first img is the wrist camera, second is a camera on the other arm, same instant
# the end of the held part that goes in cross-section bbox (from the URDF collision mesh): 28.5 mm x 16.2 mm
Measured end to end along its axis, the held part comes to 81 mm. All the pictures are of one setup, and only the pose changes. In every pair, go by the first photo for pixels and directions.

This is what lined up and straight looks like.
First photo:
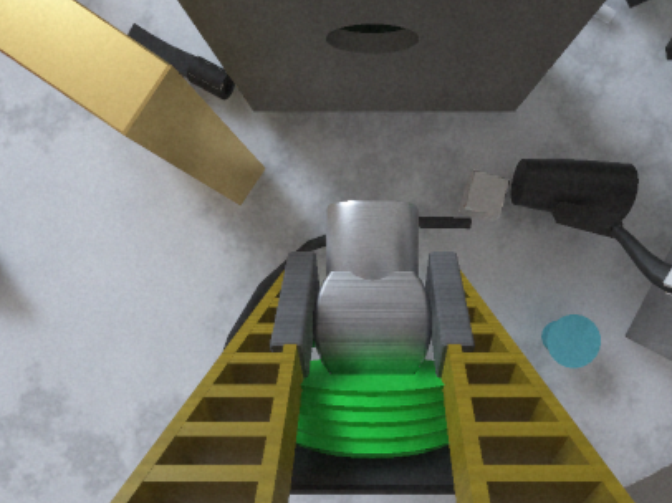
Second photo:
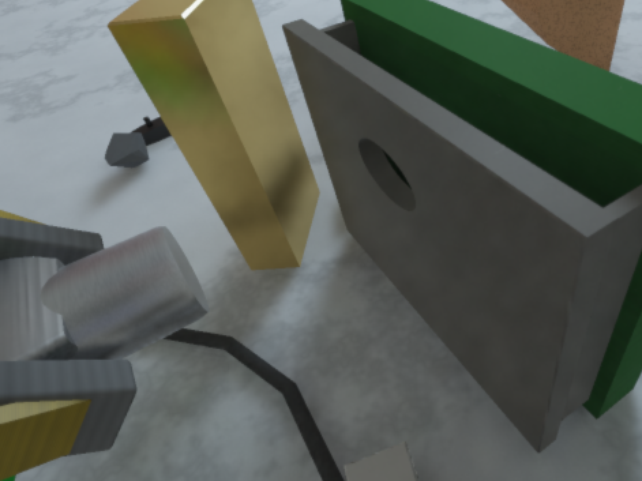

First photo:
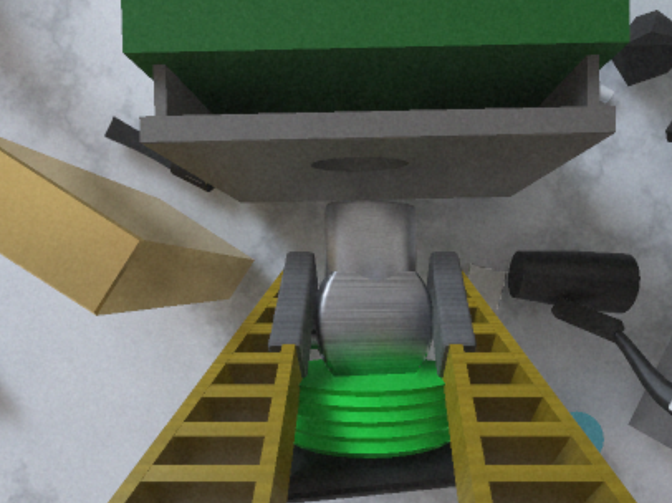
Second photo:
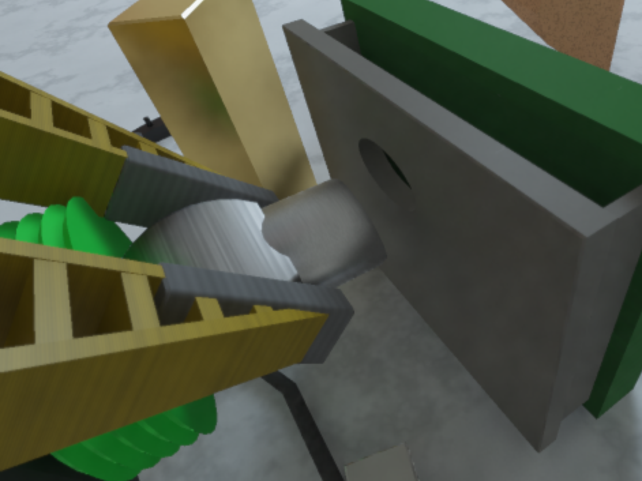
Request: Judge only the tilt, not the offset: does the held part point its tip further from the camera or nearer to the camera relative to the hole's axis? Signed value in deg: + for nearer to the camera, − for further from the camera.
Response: -1
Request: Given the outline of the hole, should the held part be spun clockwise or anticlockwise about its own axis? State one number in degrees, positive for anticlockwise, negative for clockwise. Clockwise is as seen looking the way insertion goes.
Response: 12
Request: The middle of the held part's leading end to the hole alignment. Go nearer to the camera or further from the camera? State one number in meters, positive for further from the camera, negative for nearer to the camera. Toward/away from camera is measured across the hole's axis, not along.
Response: -0.007
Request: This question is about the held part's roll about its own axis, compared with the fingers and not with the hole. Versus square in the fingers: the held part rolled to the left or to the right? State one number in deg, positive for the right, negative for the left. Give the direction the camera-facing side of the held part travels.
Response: 12
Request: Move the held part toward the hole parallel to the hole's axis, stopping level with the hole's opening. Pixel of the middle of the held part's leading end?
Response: [370, 170]
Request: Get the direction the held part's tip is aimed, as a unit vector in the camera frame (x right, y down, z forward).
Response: [0.00, -1.00, -0.01]
